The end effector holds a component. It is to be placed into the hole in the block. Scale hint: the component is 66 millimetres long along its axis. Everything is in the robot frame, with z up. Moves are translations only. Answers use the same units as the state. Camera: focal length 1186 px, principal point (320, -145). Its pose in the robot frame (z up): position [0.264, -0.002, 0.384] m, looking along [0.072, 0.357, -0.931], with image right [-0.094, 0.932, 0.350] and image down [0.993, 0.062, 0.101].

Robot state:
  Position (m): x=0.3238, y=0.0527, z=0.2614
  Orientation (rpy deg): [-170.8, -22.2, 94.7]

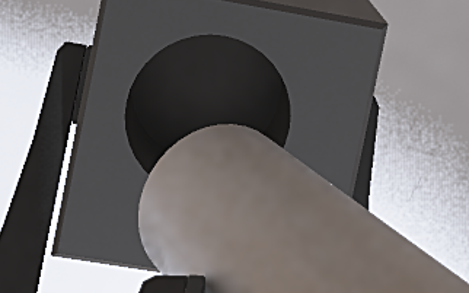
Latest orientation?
[-170.8, -22.2, 94.7]

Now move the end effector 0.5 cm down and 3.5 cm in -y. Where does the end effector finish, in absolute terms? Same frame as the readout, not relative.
x=0.3238, y=0.0177, z=0.2564
